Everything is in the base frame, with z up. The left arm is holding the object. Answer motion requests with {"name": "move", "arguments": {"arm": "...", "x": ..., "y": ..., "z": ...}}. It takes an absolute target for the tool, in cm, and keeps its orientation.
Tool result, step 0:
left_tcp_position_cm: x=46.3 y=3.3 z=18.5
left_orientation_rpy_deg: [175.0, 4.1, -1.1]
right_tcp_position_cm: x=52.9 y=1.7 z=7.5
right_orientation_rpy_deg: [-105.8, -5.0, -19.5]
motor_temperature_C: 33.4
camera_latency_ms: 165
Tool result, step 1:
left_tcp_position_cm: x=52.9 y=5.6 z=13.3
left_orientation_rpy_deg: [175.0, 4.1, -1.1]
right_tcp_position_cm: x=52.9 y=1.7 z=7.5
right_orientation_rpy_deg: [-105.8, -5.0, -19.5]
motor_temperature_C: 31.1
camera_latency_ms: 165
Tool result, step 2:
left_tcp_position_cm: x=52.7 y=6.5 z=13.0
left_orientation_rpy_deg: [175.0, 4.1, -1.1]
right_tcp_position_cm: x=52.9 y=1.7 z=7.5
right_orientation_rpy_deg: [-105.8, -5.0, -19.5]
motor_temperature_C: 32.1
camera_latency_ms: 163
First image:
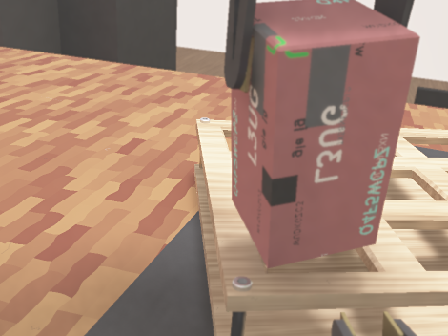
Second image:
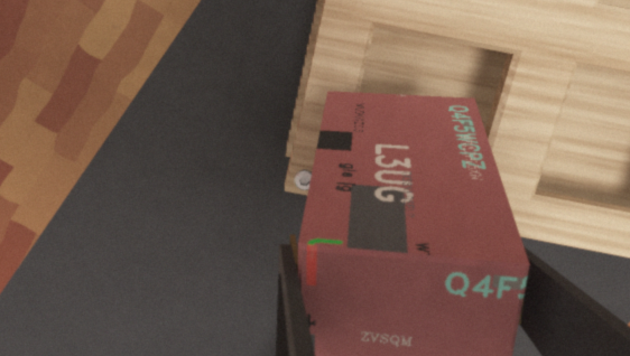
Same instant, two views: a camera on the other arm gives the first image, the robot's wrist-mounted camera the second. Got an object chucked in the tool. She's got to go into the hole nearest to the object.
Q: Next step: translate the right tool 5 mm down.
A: {"name": "move", "arguments": {"arm": "right", "x": 52.9, "y": 1.7, "z": 7.0}}
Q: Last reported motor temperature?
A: 32.1 C
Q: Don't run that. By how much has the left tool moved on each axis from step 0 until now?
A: x=6.4 y=3.2 z=-5.5
